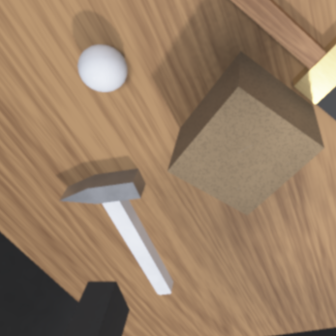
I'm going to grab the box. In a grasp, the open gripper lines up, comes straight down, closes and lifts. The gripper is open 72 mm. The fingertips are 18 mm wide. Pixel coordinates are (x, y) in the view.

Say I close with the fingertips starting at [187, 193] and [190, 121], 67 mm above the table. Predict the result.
The fingers miss it, and close on air.
